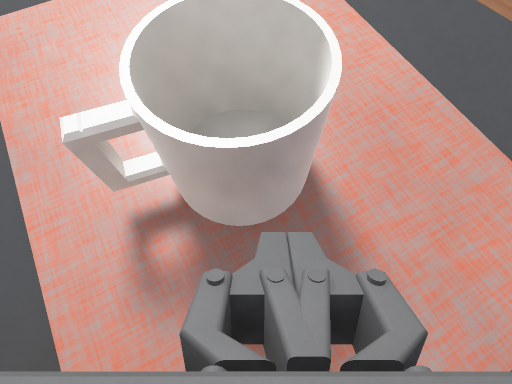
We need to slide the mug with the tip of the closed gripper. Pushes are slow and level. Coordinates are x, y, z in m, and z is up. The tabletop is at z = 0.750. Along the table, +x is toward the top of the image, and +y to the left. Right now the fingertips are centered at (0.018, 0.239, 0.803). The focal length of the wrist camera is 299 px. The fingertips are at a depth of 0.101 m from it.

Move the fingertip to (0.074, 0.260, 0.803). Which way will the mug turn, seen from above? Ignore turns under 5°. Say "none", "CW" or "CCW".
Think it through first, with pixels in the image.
The push goes from (285, 254) to (229, 119).
In the image, it goes mostly up.
The center of mass is at (226, 132). Projected to the push's height, it's at (222, 104).
The push's line passes through the center of mass.
Pushing up, through the center of mass, slides it with almost no turn.
Answer: none
